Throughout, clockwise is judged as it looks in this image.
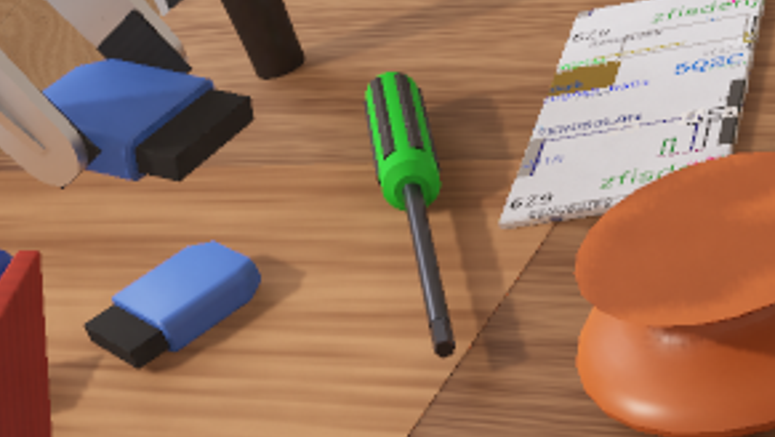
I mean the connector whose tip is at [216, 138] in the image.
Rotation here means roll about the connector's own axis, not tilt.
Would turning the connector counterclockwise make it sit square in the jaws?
yes
